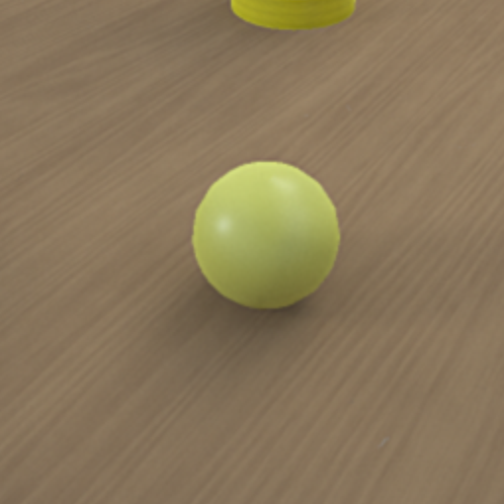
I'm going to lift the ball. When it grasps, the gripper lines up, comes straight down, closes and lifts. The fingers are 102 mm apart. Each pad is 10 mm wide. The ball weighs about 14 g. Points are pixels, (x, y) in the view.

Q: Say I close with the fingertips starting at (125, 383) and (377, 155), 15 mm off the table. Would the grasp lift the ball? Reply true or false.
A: true
